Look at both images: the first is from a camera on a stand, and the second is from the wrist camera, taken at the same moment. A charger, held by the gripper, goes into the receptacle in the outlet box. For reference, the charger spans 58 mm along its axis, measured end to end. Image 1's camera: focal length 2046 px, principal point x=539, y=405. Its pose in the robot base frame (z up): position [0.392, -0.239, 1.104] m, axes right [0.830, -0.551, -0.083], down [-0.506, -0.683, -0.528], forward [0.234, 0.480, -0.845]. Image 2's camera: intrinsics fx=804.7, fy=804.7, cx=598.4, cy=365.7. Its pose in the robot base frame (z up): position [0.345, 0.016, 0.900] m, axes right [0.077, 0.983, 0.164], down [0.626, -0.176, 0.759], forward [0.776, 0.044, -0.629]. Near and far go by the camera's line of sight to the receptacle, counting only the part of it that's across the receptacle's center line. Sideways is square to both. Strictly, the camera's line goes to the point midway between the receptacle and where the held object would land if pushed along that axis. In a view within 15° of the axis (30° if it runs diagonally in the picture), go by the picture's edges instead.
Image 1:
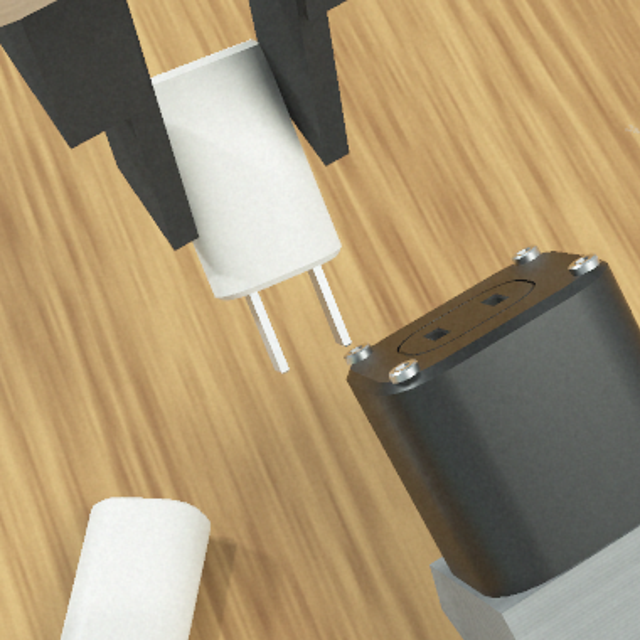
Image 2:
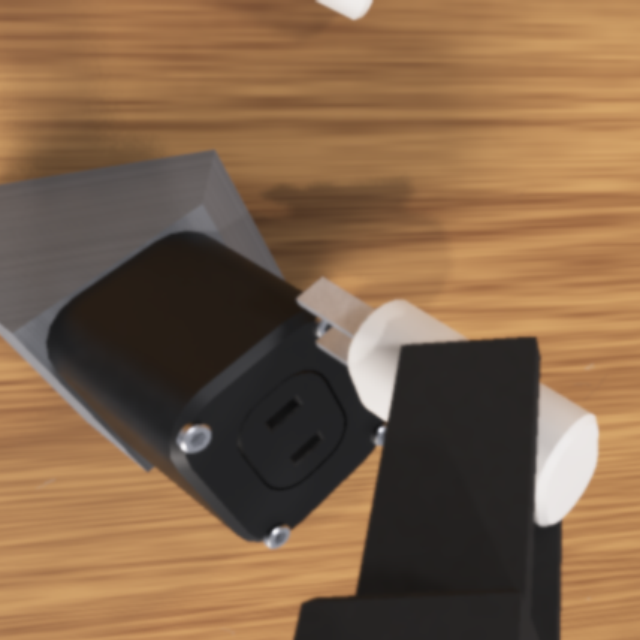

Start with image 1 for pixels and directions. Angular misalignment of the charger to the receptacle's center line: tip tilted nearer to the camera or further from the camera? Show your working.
If it were straight, the charger would be seen about 78° from end-on
It's seen about 81° from end-on
Its tail end leans 81 - 78 = 3° further from the camera, so its tip points nearer to the camera
Answer: nearer
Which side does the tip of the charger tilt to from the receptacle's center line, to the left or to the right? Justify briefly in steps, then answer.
Tip at x=313, y=358
50 mm back along its center line: x=210, y=105
If it were straight, that would be at x=182, y=118
The difference has a component of 31.3 px to the right
At about 5.56 px/mm, that's 31.3 / 5.56 = 5.6 mm
Its tail end leans asin(5.6 / 50) = 6° that way, so its tip points to the left
Answer: left
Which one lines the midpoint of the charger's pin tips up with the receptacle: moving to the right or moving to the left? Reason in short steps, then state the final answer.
Tip at x=313, y=358, receptacle at x=465, y=317
Gap along the axis ≈ 4.7 mm
Pushed straight in, it lands at x=325, y=380
Its miss has a component of 153.1 px to the left
Scale that way ≈ 5.4 px/mm
Offset = 153.1 / 5.4 = 28.4 mm
Answer: right
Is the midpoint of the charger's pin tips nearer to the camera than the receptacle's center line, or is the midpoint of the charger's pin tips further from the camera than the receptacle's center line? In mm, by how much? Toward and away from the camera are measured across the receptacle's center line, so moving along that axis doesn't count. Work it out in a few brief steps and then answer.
Image 1: tip at x=313, y=358, receptacle at x=465, y=317
Image 2: tip at x=318, y=311, receptacle at x=296, y=431
Let g be the gap along the axis, d the offset away from image 1's camera, and s the offset to the right in image 1
s ≈ -28.3 mm
In image 1 it looks 6.3 mm out along the axis: 0.98 g + 0.22 d + 0.01 s = 6.3
In image 2 it looks -19.8 mm across the axis (down is positive): -0.91 d + 0.42 s = -19.8
Solving: g = 4.8 mm, d = 8.7 mm
Answer: further, 8.7 mm
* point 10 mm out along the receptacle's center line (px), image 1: x=440, y=269
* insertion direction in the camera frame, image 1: [0.44, 0.85, 0.27]
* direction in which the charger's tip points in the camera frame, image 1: [0.35, 0.91, 0.22]
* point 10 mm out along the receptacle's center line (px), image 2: x=328, y=454
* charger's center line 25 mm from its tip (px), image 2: x=419, y=376
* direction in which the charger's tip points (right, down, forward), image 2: [-0.82, -0.48, 0.31]
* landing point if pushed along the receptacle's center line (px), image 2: x=302, y=301
